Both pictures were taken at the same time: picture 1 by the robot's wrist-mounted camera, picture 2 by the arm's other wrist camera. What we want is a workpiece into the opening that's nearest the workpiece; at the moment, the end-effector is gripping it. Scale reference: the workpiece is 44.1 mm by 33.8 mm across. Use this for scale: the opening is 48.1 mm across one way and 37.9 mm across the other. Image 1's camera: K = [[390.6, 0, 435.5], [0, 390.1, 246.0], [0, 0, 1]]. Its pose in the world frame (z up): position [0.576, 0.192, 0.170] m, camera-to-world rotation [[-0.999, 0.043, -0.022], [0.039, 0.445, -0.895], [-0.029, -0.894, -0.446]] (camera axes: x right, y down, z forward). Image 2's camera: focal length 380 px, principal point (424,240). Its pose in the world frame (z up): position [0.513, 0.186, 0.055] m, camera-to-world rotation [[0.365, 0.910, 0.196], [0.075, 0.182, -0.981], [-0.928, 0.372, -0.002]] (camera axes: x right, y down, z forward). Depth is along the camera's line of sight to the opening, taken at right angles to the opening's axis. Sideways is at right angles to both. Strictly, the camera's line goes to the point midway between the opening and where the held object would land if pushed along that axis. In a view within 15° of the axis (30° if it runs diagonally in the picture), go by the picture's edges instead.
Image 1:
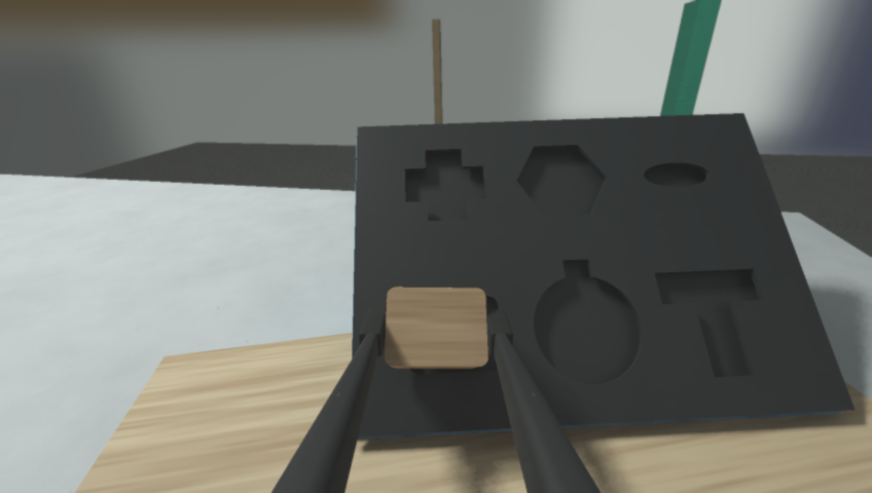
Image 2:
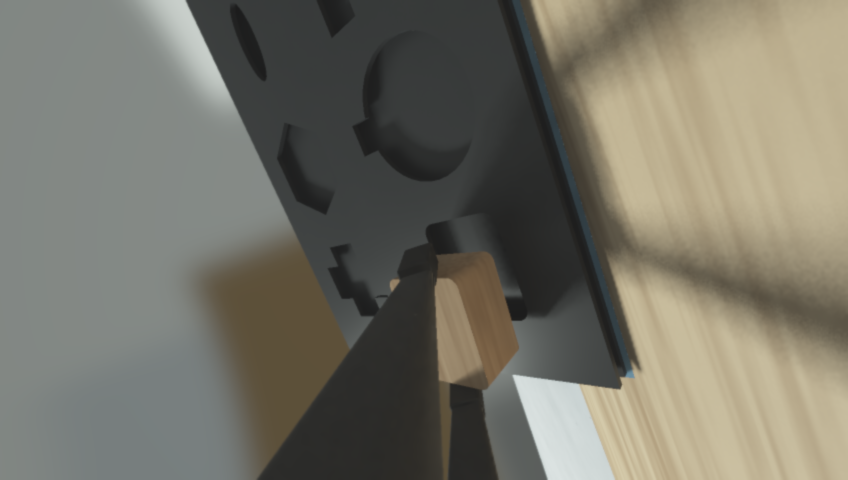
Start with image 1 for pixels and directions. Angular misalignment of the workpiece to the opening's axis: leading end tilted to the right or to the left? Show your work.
Leading end at (434,332)
20 mm back along its center line: (436,326)
If it were straight, that would be at (434,326)
The difference has a component of 1.7 px to the right
At about 2.25 px/mm, that's 1.7 / 2.25 = 0.8 mm
Its back end leans asin(0.8 / 20) = 2° that way, so its leading end points to the left
So: Left
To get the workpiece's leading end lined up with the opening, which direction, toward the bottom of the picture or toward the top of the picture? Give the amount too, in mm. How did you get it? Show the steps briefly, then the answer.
Leading end at (434,332), opening at (454,333)
Gap along the axis ≈ 8.2 mm
Pushed straight in, it lands at (434,334)
Its miss has a component of 0.4 px toward the bottom of the picture
Scale that way ≈ 1.98 px/mm
Offset = 0.4 / 1.98 = 0.2 mm
So: 0.2 mm up
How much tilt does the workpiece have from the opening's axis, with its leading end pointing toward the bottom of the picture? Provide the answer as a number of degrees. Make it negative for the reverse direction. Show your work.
Leading end at (434,332)
20 mm back along its center line: (436,326)
If it were straight, that would be at (434,326)
The difference has a component of 0.3 px toward the bottom of the picture
At about 2.27 px/mm, that's 0.3 / 2.27 = 0.1 mm
Its back end leans asin(0.1 / 20) = 0° that way
So: 0
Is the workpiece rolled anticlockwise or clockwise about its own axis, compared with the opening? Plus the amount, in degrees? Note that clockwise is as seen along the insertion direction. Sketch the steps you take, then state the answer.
Across its leading end, its midline runs from (389,331) to (478,332)
Matched to the opening, that would run from (389,334) to (478,330)
So it's rolled about 3° clockwise
So: 3° clockwise
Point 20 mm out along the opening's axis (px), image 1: (456,328)
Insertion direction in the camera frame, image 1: [-0.01, 0.33, 0.94]
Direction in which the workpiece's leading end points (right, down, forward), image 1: [-0.05, 0.33, 0.94]
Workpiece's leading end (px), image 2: (471,302)
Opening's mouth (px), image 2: (473,271)
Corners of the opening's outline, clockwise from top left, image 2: (421,226), (491,210), (531,321), (459,319)
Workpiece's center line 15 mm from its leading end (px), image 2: (450,320)
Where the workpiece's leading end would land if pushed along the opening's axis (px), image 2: (481,292)
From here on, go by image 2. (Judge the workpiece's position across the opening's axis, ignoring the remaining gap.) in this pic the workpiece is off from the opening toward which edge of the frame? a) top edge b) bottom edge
b
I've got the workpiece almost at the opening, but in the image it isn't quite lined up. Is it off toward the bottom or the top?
bottom
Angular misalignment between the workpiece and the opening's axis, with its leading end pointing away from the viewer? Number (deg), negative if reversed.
1
